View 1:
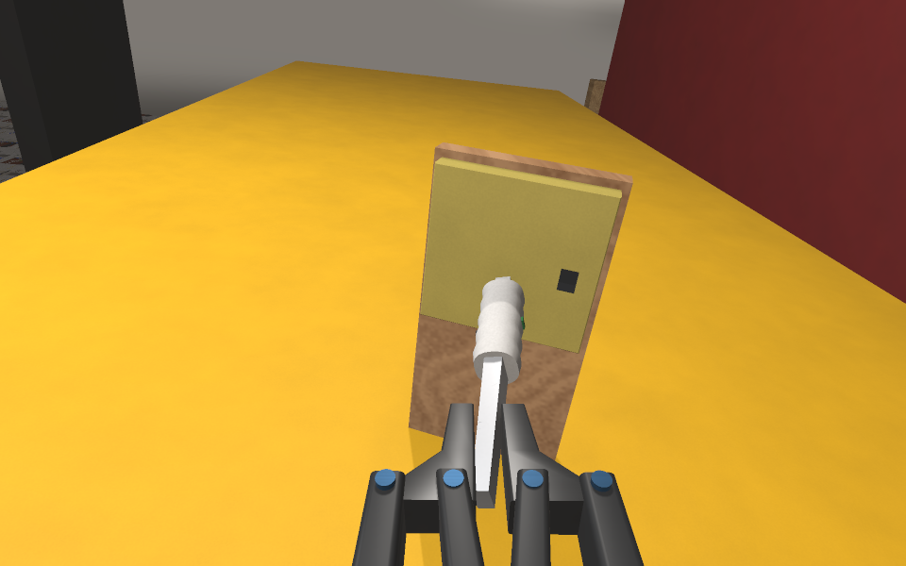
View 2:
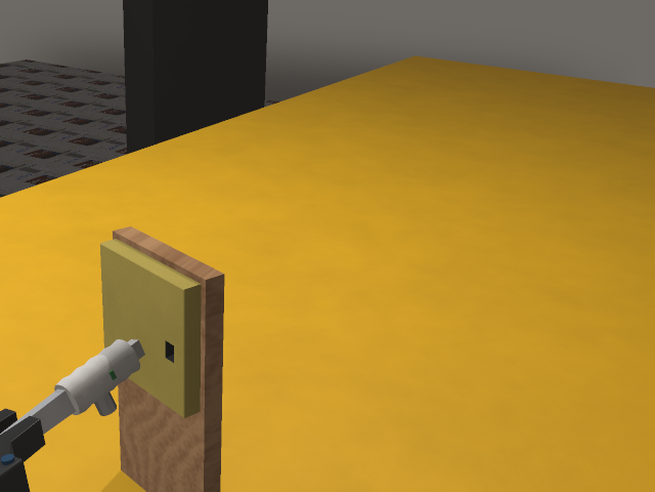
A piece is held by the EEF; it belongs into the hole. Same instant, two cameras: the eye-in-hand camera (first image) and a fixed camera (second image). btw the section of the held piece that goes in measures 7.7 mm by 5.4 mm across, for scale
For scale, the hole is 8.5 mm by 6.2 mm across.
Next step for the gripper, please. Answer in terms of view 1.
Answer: Tilt the piece's tail end 9.9° left and 11.6° closer to the camera, pivoting on its tip. Roll it 17.2° clockwise, as seen from its tail end. Move the piece 20.8 mm right and 8.3 mm closer to the camera. Then push it straight in.
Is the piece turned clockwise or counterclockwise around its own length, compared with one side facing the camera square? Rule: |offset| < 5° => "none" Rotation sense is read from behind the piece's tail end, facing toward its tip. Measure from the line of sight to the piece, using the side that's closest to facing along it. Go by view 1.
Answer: counterclockwise
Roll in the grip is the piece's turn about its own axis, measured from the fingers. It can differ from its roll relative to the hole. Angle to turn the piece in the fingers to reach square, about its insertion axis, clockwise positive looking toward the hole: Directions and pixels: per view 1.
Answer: +12.7°
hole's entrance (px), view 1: (567, 281)
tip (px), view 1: (504, 284)
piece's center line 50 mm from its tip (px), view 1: (493, 393)
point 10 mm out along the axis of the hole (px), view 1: (565, 293)
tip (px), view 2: (138, 346)
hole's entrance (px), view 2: (169, 351)
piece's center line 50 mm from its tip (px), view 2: (47, 414)
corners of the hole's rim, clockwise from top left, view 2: (165, 340), (173, 345), (173, 363), (165, 357)
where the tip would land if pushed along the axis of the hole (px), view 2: (140, 345)
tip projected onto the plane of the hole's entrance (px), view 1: (505, 283)
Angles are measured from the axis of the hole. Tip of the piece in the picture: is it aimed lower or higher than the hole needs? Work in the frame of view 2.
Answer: higher
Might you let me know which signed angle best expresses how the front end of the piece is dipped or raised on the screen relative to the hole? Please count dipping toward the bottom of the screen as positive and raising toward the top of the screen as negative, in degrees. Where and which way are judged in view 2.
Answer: -15.2°
